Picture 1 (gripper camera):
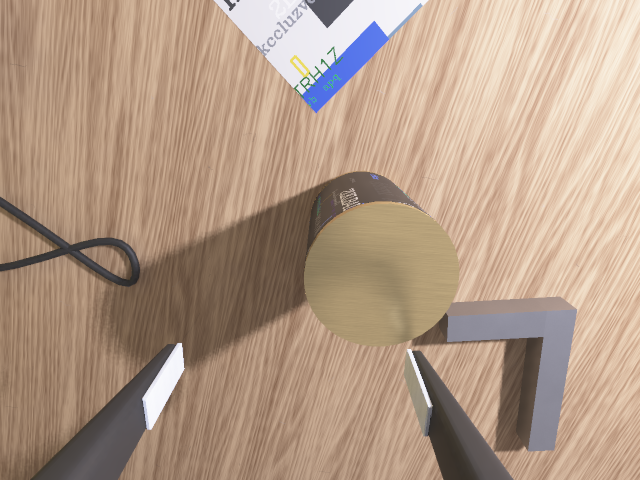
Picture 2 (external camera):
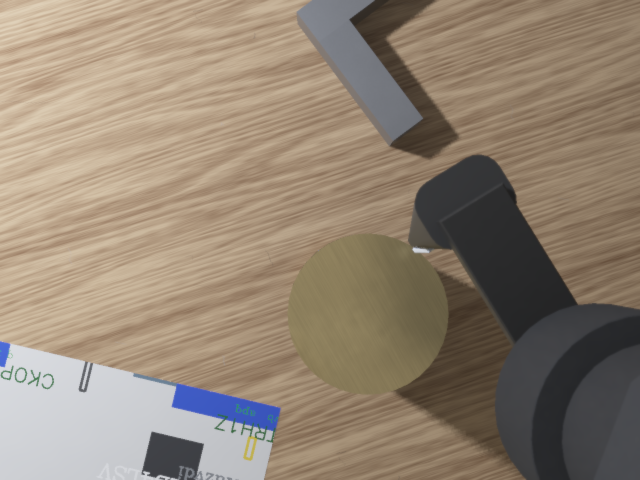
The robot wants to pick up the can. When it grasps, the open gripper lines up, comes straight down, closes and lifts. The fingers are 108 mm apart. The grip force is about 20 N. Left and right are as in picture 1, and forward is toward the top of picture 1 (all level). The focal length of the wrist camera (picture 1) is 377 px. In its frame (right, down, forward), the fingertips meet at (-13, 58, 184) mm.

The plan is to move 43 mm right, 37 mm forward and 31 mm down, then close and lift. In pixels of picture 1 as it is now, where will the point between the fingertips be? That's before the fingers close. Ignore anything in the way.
(376, 264)

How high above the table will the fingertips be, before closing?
87 mm

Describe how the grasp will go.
It's held firmly, and lifts cleanly.

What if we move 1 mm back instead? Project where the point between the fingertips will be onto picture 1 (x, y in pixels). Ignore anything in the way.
(294, 359)

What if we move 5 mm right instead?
(304, 358)

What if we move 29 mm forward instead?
(293, 305)

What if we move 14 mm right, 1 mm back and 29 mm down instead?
(322, 327)
